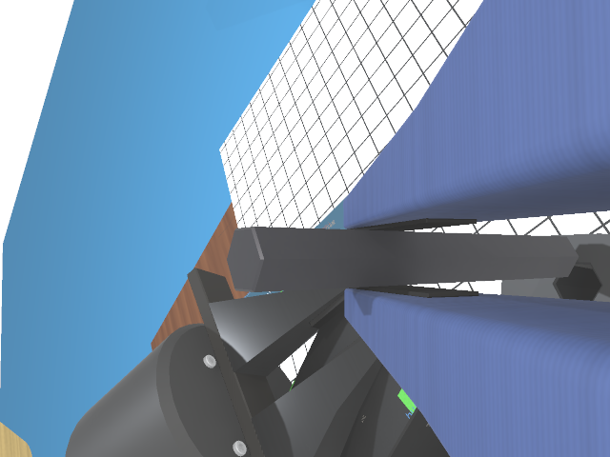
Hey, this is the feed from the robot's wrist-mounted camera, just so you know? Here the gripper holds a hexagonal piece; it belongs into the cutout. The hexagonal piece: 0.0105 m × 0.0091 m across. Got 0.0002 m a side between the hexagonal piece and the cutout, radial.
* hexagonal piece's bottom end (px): [557, 256]
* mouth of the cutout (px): [576, 284]
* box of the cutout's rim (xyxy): [555, 264, 599, 305]
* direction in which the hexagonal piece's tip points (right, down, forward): [0.81, 0.02, 0.59]
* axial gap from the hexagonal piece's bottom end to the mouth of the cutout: 6.8 mm
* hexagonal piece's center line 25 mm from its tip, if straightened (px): [490, 243]
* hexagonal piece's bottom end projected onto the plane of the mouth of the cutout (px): [572, 259]
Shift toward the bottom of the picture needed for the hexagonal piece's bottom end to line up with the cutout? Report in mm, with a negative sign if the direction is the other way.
+5.5
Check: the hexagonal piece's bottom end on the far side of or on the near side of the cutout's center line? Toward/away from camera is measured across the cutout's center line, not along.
far side
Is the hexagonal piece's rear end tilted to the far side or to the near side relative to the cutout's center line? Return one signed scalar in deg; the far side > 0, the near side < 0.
-1
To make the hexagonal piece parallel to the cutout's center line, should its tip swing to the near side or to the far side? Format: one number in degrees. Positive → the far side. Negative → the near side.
-1
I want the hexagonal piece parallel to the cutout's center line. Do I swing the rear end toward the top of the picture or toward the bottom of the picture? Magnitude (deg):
6 deg up
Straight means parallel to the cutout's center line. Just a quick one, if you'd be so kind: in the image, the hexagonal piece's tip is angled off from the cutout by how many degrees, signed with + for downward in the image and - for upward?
-6°
